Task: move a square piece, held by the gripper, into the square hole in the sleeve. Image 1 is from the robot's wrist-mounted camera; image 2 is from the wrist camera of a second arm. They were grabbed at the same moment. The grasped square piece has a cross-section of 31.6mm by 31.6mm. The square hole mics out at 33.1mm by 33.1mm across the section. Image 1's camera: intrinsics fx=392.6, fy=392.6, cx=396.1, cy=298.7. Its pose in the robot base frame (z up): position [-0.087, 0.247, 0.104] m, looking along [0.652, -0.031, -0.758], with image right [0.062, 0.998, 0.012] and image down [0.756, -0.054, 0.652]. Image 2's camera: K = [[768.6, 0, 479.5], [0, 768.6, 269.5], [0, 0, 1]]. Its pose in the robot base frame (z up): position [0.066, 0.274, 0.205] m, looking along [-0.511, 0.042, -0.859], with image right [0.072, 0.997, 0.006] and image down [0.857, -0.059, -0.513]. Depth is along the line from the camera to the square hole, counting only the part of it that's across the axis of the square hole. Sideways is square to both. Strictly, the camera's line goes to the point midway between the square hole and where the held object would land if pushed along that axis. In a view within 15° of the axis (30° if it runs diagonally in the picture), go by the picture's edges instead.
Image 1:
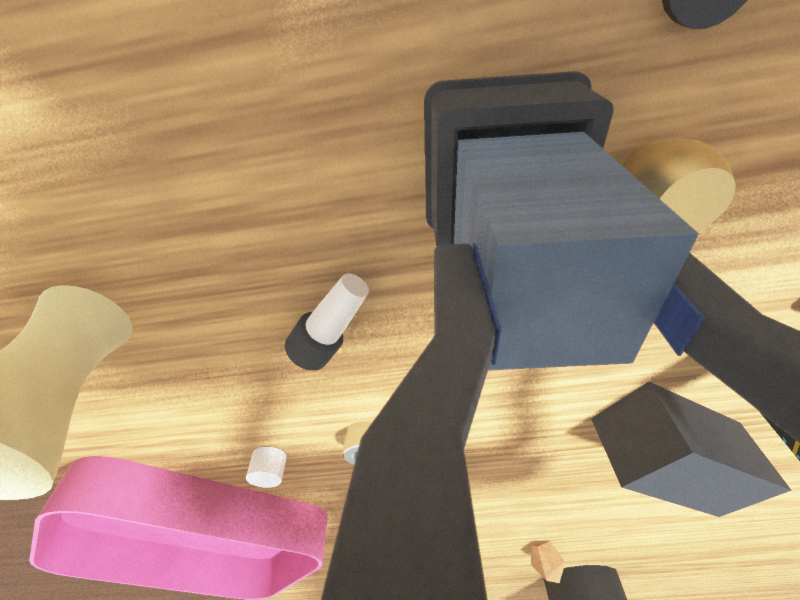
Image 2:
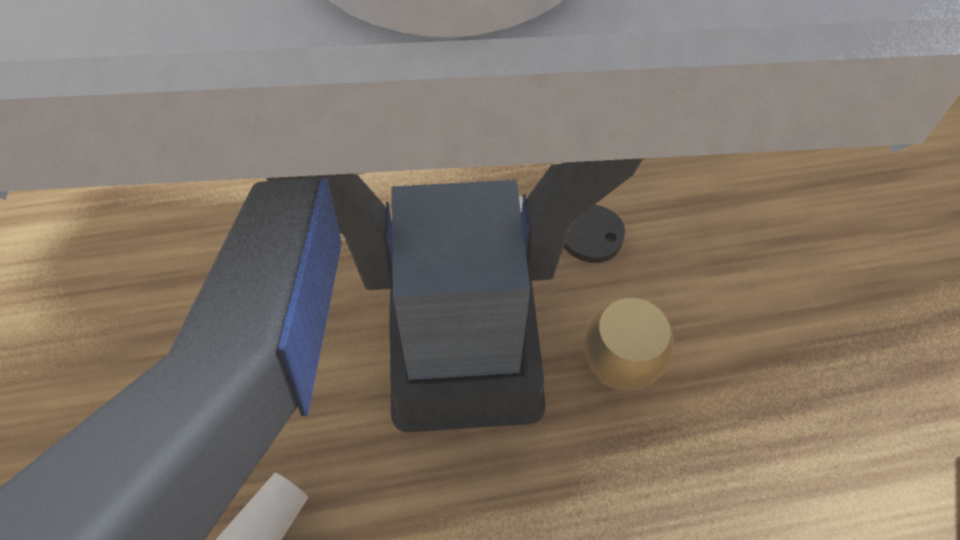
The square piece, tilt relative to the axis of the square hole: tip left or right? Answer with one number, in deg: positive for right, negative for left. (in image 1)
0
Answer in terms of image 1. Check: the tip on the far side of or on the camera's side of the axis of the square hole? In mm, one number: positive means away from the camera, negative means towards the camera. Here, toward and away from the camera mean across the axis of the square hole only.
0.2
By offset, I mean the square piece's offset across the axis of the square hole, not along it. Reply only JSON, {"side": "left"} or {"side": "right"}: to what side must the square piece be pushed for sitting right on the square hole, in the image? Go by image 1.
{"side": "right"}
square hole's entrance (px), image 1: (514, 188)
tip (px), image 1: (512, 194)
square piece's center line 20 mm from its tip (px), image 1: (531, 231)
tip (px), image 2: (460, 326)
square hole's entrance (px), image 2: (464, 326)
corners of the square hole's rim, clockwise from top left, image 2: (407, 281), (514, 275), (525, 374), (409, 381)
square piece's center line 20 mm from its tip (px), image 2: (459, 293)
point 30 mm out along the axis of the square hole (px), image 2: (462, 275)
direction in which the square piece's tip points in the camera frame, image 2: [-0.01, 0.51, 0.86]
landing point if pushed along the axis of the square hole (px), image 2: (461, 329)
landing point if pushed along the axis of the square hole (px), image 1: (511, 191)
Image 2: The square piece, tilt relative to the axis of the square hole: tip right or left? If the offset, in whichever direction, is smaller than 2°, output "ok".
ok
